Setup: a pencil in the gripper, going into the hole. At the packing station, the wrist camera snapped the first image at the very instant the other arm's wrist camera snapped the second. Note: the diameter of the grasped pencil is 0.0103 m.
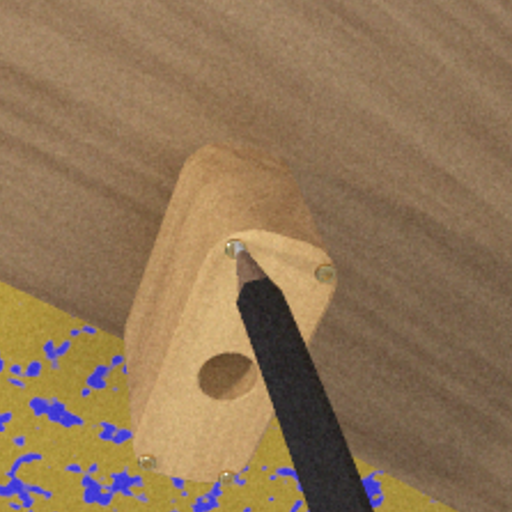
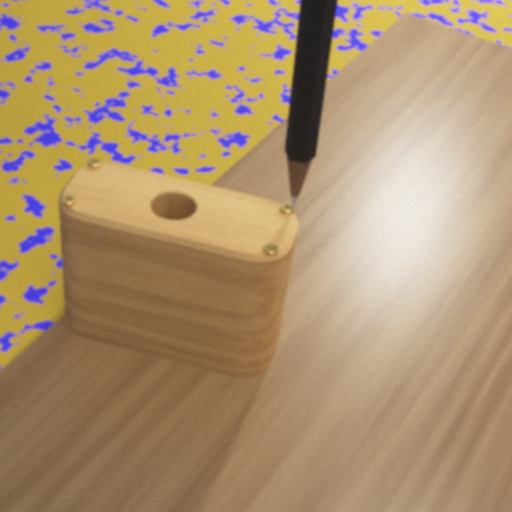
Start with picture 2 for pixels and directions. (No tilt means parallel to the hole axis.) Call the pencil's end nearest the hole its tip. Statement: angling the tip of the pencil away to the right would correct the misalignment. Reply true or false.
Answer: false
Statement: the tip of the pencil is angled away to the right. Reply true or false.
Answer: true
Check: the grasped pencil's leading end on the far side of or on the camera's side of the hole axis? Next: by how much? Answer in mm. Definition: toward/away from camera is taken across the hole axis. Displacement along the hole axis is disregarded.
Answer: Far side, 4.2 mm
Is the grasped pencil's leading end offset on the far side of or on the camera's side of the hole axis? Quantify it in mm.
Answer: Far side, 4.2 mm
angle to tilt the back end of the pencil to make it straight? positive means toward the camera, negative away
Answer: -4°
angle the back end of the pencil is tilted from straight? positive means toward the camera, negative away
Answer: +4°
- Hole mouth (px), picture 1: (228, 378)
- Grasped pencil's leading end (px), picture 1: (237, 243)
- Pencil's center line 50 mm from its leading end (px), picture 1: (292, 380)
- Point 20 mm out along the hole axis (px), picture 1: (238, 428)
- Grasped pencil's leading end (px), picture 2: (293, 206)
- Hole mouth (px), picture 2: (173, 205)
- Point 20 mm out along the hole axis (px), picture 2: (175, 153)
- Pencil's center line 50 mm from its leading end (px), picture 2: (309, 75)
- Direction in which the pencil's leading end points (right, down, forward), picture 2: [-0.06, 0.64, 0.76]
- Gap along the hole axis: 1.7 mm
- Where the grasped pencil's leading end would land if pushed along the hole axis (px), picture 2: (292, 211)
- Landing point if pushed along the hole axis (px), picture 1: (236, 239)
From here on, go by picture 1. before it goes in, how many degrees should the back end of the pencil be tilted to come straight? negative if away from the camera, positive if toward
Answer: +4°
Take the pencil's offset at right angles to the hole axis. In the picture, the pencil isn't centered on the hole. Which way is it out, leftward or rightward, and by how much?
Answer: Rightward, 10.0 mm
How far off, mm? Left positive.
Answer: -10.0 mm
